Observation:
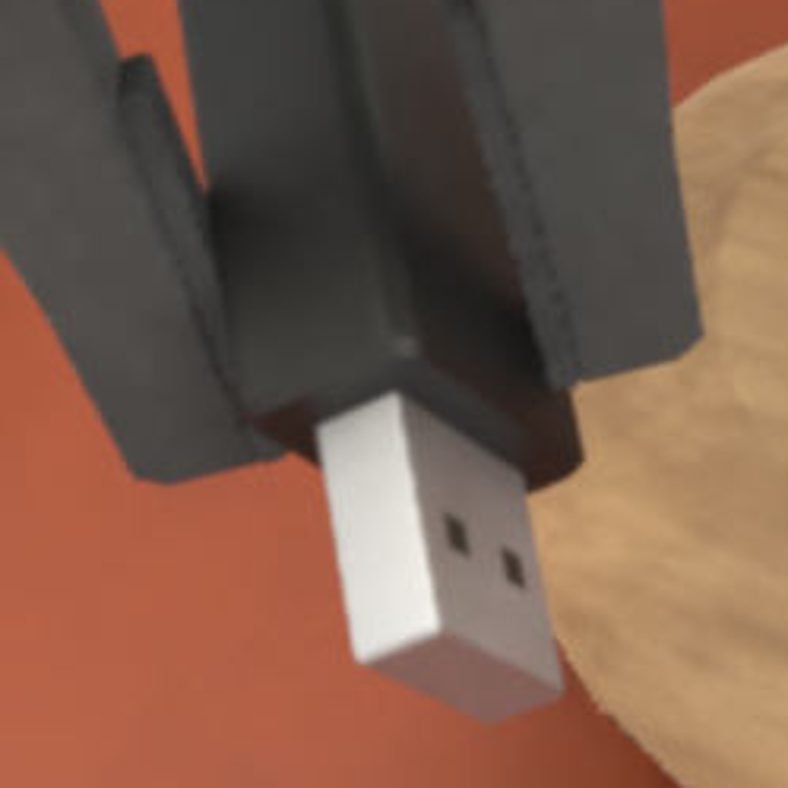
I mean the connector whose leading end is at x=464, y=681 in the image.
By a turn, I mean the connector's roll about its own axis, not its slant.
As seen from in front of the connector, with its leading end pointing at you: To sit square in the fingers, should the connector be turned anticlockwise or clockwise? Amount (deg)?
19° clockwise
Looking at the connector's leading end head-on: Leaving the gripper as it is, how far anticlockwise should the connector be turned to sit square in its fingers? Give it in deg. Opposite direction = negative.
-19
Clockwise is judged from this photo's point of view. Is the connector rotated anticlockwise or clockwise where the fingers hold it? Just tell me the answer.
Anticlockwise
